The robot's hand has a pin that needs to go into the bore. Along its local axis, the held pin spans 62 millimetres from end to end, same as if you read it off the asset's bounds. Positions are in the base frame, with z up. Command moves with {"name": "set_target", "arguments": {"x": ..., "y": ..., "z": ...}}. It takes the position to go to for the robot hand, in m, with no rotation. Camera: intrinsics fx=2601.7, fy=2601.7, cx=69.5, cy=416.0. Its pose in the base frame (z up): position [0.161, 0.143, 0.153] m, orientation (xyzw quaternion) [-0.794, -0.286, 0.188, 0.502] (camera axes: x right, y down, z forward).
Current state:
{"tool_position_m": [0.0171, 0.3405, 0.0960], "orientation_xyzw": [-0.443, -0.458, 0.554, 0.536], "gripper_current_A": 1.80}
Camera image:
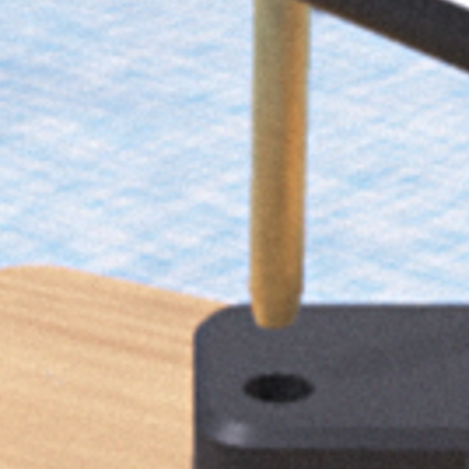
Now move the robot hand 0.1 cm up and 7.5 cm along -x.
{"name": "set_target", "arguments": {"x": -0.0579, "y": 0.3405, "z": 0.0970}}
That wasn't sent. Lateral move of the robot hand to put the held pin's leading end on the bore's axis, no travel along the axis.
{"name": "set_target", "arguments": {"x": 0.0178, "y": 0.3404, "z": 0.0960}}
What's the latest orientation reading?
[-0.443, -0.458, 0.554, 0.536]
